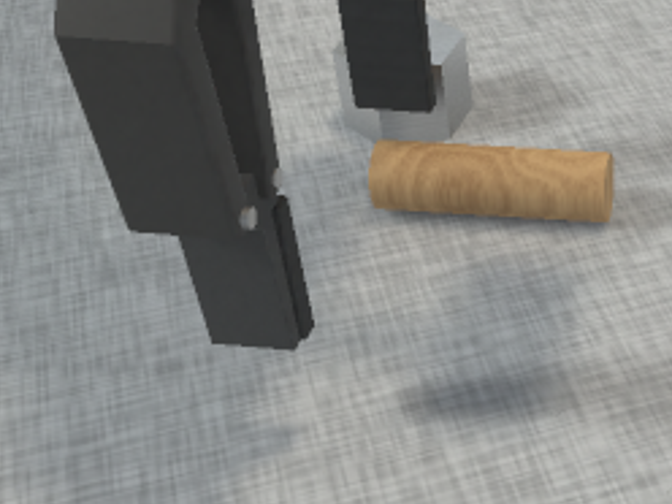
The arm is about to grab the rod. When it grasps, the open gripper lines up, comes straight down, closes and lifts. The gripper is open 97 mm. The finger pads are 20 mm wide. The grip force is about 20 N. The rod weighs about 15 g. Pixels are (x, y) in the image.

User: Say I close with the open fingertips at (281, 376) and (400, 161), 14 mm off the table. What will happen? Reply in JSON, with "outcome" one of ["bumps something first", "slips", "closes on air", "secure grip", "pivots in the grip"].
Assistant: {"outcome": "bumps something first"}
